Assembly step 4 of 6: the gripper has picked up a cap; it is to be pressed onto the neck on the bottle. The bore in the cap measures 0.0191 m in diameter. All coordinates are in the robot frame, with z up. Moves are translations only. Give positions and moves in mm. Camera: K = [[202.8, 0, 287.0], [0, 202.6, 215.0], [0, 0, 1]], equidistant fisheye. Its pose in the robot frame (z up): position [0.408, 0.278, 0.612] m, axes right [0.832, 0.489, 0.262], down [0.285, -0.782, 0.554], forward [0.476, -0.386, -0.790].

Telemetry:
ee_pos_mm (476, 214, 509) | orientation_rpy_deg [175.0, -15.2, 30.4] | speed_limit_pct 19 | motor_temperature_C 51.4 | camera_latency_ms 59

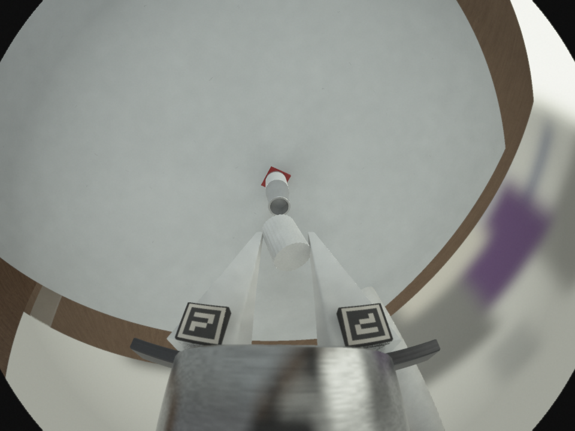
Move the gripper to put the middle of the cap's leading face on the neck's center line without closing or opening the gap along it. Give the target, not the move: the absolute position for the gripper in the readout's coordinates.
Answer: (476, 218, 509)
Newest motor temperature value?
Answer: 51.4 C
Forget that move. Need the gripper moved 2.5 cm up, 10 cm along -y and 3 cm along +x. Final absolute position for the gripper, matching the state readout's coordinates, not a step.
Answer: (506, 114, 534)
